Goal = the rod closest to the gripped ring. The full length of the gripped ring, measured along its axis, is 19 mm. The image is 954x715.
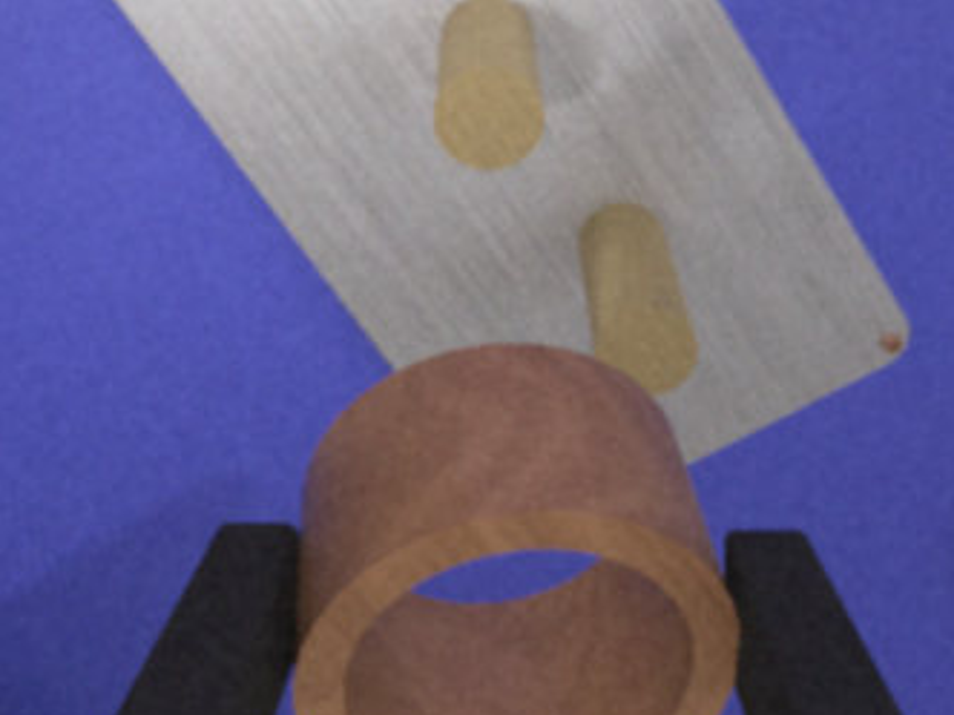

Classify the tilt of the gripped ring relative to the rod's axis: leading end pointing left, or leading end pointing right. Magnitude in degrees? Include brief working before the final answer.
Leading end at (494,494)
10 mm back along its center line: (507,583)
If it were straight, that would be at (495,575)
The difference has a component of 11.4 px right
At about 11.41 px/mm, that's 11.4 / 11.41 = 1.0 mm
Its rear end leans asin(1.0 / 10) = 6° that way, so its leading end points left
Final answer: Left, 6 deg

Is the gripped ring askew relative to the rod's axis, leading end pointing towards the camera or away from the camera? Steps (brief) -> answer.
Leading end at (494,494)
10 mm back along its center line: (507,583)
If it were straight, that would be at (495,575)
The difference has a component of 8.6 px away from the camera
At about 9.16 px/mm, that's 8.6 / 9.16 = 0.9 mm
Its rear end leans asin(0.9 / 10) = 5° that way, so its leading end points towards the camera
Final answer: Towards

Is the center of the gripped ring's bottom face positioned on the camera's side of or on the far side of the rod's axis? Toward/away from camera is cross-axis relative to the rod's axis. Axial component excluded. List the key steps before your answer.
Leading end at (494,494), rod at (488,120)
Gap along the axis ≈ 89.9 mm
Pushed straight on, it lands at (488,110)
Its miss has a component of 9.4 px towards the camera
Scale that way ≈ 5.54 px/mm
Offset = 9.4 / 5.54 = 1.7 mm
Final answer: Camera's side

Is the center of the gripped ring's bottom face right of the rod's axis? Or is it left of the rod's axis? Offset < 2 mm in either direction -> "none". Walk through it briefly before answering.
Leading end at (494,494), rod at (488,120)
Gap along the axis ≈ 89.9 mm
Pushed straight on, it lands at (488,110)
Its miss has a component of 0.3 px left
Scale that way ≈ 6.03 px/mm
Offset = 0.3 / 6.03 = 0.0 mm
Final answer: none

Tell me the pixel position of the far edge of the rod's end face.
(489,170)
